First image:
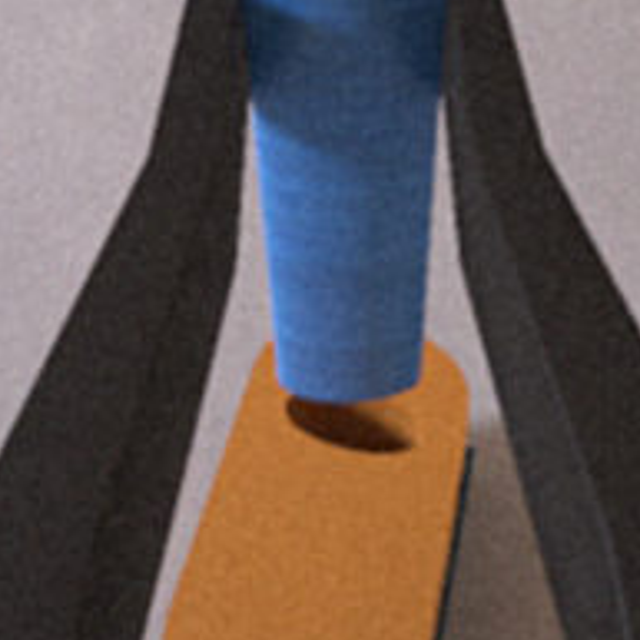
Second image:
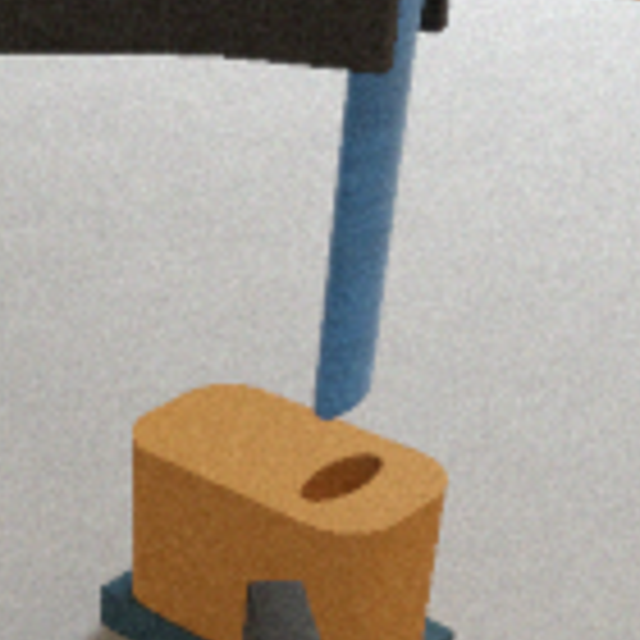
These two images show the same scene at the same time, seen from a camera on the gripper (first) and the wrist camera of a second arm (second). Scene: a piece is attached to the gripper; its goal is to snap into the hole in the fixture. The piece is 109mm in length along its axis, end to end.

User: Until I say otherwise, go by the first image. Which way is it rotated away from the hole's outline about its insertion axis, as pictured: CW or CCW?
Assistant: CCW
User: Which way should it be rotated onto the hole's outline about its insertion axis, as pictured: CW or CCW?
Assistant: CW
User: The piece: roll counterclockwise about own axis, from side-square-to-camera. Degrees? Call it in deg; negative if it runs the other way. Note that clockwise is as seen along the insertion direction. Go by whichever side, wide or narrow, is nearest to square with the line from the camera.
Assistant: 0
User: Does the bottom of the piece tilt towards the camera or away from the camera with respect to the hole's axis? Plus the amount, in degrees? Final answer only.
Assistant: towards, 1°
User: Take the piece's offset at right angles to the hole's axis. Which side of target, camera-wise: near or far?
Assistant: Near.
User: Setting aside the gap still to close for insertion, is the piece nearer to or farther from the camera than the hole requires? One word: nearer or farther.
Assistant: nearer
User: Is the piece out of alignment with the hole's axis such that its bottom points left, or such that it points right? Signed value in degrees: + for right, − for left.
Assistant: 0
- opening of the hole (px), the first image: [353, 419]
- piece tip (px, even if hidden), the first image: [349, 379]
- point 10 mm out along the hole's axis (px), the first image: [353, 390]
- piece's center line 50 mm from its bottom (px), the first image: [347, 171]
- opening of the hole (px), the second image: [342, 477]
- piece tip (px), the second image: [342, 398]
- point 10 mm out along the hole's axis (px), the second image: [346, 432]
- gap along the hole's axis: 16.8 mm
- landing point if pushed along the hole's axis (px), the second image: [334, 473]
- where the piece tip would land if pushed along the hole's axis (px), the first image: [350, 430]
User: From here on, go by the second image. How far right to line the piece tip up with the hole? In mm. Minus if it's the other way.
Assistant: 1.5
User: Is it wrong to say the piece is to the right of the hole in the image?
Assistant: Yes
